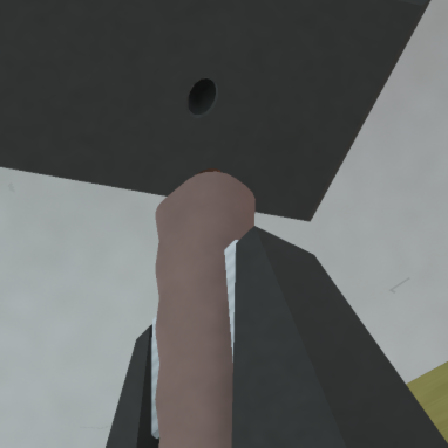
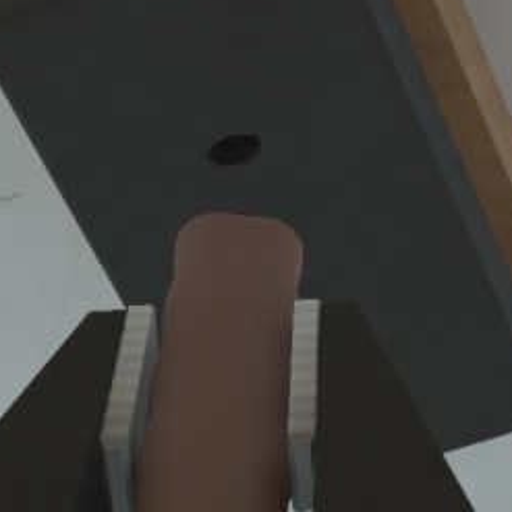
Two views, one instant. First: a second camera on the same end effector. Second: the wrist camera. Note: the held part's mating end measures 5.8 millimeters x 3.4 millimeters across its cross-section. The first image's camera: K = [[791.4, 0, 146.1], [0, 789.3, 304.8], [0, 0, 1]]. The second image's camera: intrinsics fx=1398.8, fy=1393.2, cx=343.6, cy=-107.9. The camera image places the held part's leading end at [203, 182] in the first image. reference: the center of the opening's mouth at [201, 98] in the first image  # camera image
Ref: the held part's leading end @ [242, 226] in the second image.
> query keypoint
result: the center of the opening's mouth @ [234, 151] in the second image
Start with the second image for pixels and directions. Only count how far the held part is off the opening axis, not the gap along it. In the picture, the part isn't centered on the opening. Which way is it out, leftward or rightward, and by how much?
Rightward, 2 mm

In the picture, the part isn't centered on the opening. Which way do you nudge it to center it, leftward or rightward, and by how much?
Leftward, 2 mm

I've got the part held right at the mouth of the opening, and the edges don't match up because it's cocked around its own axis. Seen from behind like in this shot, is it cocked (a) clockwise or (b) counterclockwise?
a

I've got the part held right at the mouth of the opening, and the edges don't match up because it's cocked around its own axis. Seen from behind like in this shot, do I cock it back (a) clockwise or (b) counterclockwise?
b

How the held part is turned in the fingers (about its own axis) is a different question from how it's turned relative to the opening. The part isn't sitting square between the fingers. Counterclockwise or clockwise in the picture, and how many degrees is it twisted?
Clockwise, 9°

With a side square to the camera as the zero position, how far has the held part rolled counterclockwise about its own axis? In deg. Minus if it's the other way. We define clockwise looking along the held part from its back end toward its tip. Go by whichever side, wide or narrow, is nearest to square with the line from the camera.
0

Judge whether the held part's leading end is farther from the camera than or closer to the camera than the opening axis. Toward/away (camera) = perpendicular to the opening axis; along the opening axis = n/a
Closer
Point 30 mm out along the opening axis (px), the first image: [211, 258]
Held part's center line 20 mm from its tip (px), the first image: [210, 302]
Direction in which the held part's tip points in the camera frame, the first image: [0.01, -0.77, 0.64]
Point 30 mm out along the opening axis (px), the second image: [210, 336]
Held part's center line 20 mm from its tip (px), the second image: [226, 366]
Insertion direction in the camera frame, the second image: [0.00, -0.38, 0.93]
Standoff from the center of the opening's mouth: 15 mm
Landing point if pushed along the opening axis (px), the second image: [251, 143]
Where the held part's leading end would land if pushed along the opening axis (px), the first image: [199, 110]

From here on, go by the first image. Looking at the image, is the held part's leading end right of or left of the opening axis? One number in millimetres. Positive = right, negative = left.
0

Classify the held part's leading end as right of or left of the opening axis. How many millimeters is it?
0 mm

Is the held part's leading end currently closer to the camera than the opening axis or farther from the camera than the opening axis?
Farther

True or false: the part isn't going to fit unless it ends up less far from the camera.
True
